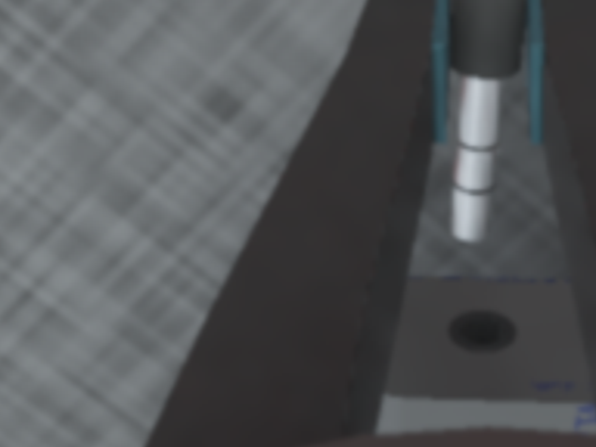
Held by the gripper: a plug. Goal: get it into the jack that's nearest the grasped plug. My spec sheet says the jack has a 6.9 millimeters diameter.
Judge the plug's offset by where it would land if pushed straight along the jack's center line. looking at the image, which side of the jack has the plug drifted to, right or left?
left
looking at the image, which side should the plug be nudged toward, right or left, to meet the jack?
right
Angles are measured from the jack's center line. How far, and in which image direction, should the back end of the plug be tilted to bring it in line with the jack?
3° to the left
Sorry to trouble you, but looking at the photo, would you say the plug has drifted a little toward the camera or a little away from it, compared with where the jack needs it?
away
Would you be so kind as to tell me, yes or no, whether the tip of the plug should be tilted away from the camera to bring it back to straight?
No
